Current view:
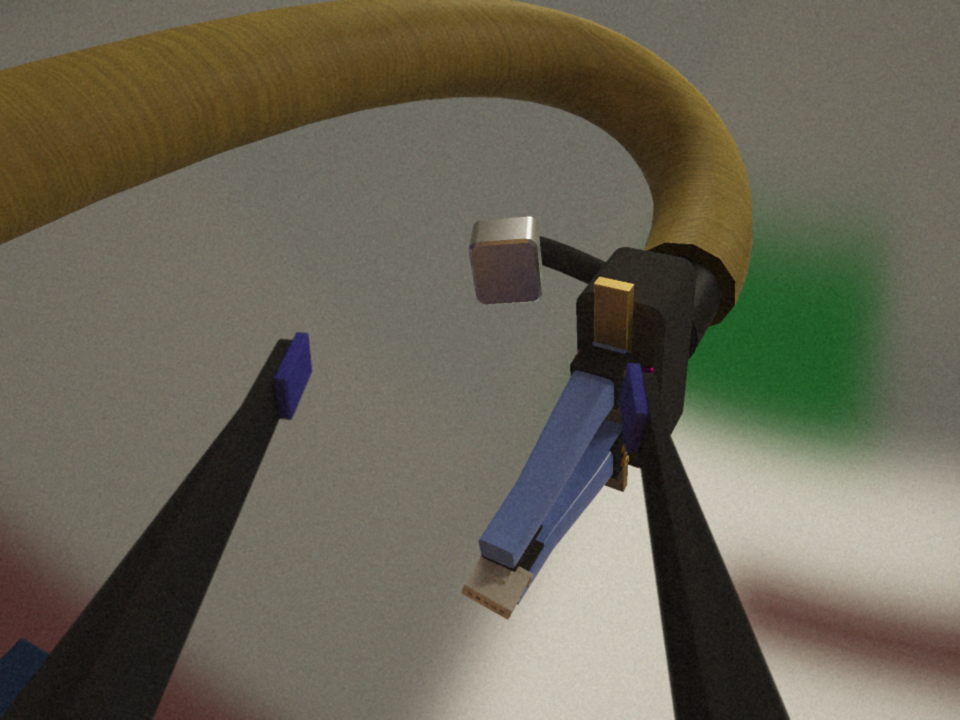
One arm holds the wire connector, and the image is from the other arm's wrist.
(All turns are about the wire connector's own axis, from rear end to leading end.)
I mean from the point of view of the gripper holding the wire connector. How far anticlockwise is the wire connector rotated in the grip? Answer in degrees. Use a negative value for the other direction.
15.4
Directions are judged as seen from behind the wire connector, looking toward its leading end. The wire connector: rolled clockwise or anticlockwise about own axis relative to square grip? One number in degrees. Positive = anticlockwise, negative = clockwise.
15.4
